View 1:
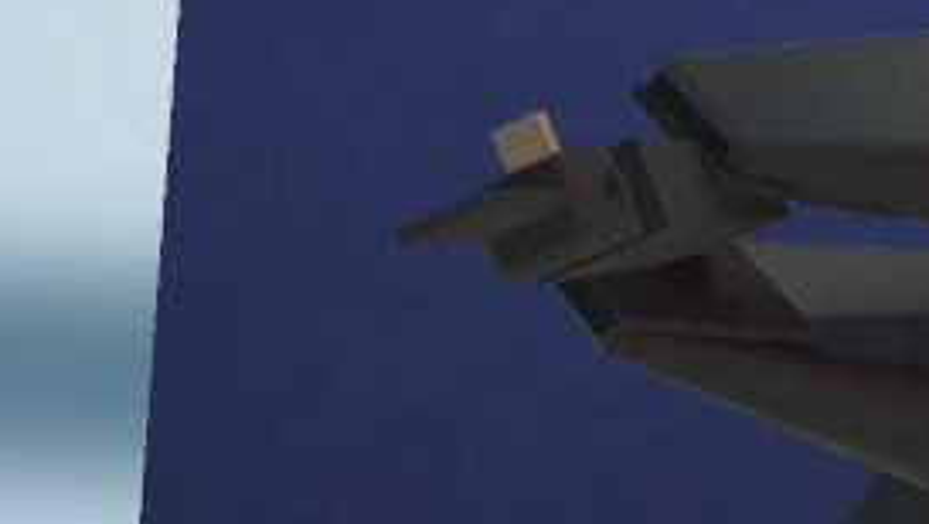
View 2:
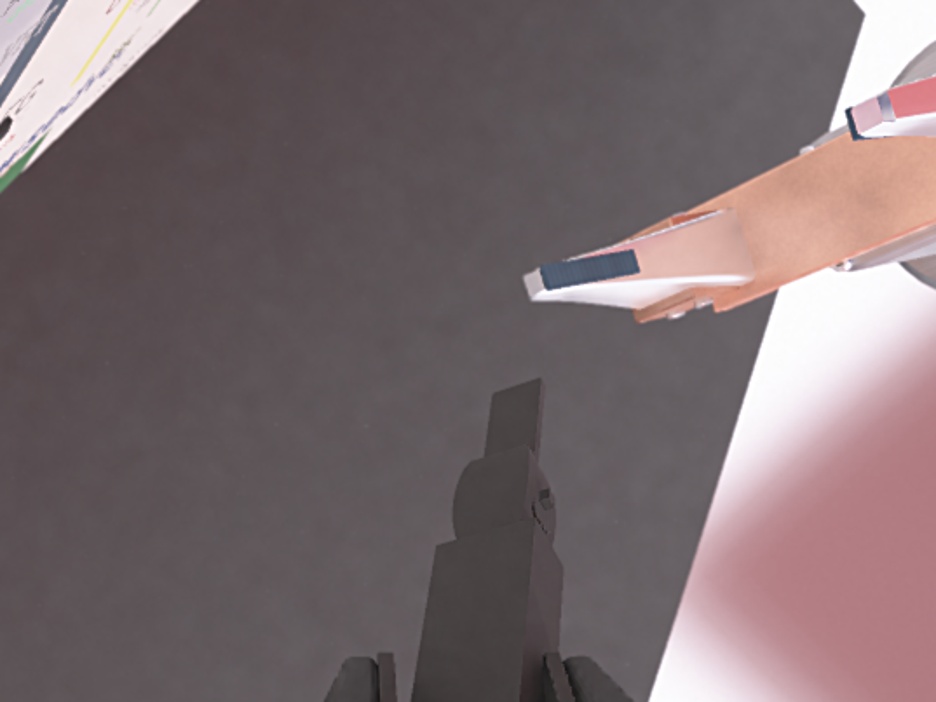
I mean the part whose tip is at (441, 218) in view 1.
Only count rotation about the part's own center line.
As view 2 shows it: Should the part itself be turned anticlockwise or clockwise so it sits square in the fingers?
Clockwise
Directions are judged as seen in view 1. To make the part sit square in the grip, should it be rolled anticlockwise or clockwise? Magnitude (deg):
29 degrees anticlockwise
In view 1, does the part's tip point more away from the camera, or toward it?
Toward
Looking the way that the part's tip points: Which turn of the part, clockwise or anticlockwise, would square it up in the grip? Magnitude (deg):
29 degrees clockwise
